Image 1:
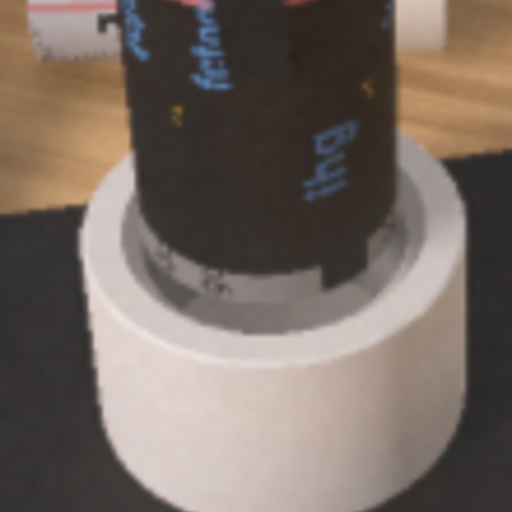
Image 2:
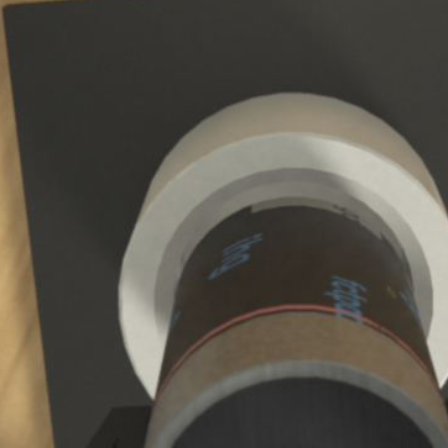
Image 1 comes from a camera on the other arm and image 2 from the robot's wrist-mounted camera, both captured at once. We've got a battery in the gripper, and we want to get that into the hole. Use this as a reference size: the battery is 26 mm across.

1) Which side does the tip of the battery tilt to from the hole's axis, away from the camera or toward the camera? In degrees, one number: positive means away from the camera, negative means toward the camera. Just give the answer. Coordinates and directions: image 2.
0

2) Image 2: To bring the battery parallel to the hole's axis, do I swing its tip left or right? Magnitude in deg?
0°
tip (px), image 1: x=270, y=213
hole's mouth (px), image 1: x=274, y=224
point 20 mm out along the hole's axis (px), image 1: x=264, y=72
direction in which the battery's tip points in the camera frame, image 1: [0.00, 0.77, 0.64]
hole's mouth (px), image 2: x=294, y=303
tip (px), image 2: x=293, y=311
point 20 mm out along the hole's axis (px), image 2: x=295, y=368
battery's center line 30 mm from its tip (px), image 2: x=298, y=419
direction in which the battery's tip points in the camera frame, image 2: [-0.03, -0.18, 0.98]
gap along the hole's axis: 1.6 mm
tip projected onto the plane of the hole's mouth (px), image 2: x=293, y=306
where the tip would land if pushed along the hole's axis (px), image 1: x=270, y=225

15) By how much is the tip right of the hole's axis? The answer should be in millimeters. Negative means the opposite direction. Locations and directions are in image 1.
-0.3
